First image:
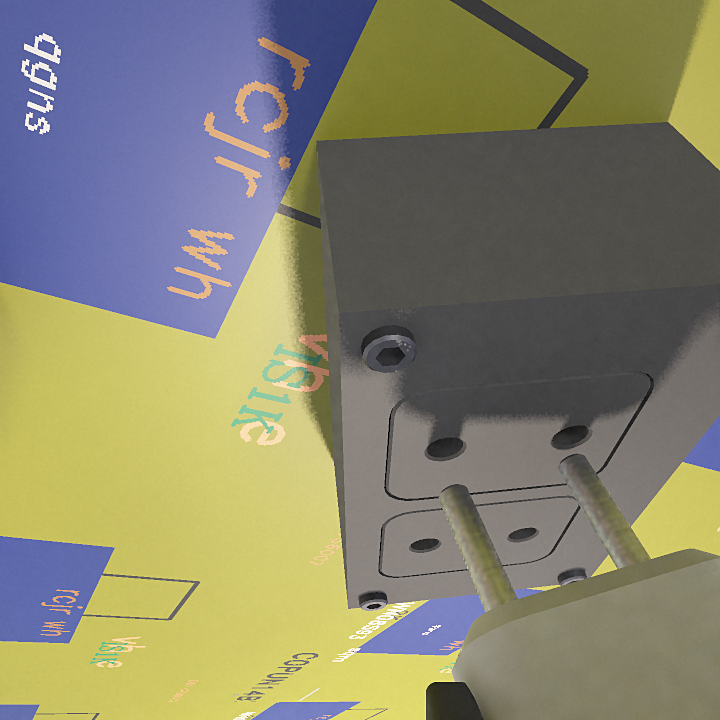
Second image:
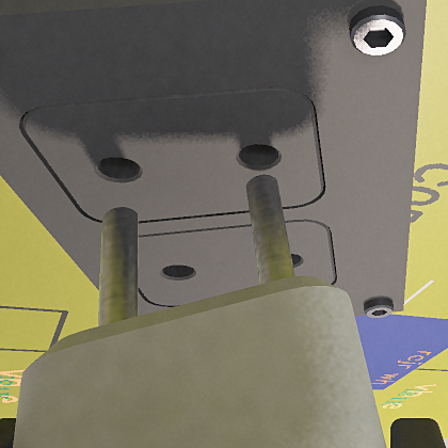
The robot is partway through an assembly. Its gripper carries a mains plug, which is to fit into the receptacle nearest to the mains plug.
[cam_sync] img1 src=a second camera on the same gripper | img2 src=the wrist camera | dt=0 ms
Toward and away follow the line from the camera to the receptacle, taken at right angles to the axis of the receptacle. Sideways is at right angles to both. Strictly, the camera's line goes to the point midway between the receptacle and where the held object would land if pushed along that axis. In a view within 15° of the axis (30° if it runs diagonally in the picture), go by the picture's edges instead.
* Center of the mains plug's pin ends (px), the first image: (511, 475)
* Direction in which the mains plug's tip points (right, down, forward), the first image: [-0.27, -0.71, 0.65]
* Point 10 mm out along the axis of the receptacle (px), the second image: (181, 230)
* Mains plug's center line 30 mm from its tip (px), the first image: (631, 701)
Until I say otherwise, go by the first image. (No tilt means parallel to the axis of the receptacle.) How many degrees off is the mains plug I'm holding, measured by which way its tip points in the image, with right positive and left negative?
-8.6°
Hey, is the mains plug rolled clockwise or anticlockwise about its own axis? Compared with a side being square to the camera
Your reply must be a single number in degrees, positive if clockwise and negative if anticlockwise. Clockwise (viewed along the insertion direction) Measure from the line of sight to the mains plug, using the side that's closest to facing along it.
24.7
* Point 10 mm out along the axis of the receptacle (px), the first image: (530, 505)
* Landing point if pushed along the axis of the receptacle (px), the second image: (194, 176)
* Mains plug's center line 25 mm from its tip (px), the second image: (206, 389)
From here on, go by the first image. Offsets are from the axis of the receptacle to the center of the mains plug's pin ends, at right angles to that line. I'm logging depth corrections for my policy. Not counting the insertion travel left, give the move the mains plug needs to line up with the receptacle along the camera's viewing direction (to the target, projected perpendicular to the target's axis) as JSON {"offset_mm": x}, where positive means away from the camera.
{"offset_mm": -2.9}
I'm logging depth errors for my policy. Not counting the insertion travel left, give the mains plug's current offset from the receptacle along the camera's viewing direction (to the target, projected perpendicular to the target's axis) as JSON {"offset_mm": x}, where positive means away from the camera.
{"offset_mm": 2.9}
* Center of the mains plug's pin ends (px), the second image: (192, 197)
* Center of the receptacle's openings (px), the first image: (508, 443)
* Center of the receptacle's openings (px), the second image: (189, 163)
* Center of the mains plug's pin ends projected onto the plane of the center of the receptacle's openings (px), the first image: (505, 455)
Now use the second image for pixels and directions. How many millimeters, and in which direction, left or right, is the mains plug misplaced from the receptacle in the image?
0.9 mm, right
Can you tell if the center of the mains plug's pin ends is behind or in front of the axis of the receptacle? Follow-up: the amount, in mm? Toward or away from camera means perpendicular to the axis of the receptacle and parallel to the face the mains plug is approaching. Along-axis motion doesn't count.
Behind, 2.9 mm
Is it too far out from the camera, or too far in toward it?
Too far out from the camera, 2.9 mm.
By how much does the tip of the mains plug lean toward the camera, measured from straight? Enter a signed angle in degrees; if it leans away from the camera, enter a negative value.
-2.8°
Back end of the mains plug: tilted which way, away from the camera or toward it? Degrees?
Toward the camera, 2.8°
